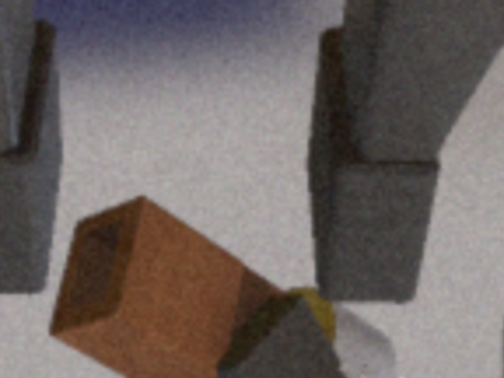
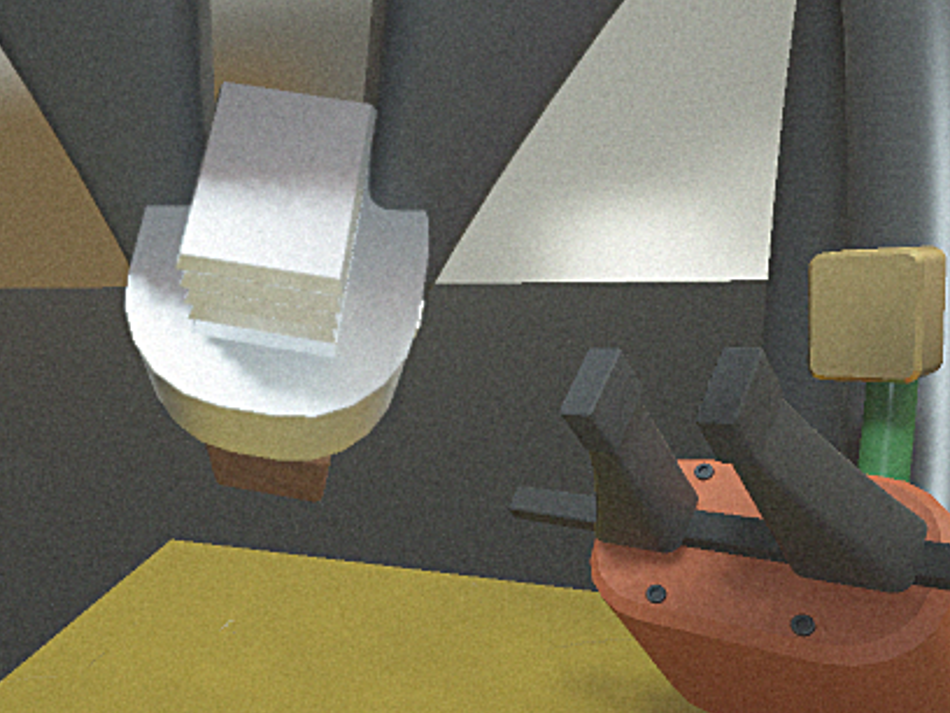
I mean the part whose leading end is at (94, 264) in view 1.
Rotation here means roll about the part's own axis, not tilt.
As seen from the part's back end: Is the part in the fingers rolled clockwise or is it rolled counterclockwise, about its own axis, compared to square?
Clockwise
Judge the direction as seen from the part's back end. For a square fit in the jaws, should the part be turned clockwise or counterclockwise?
Counterclockwise
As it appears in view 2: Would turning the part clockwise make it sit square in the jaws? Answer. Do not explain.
No
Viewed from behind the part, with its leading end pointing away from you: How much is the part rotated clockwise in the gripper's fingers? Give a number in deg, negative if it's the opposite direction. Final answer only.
+9
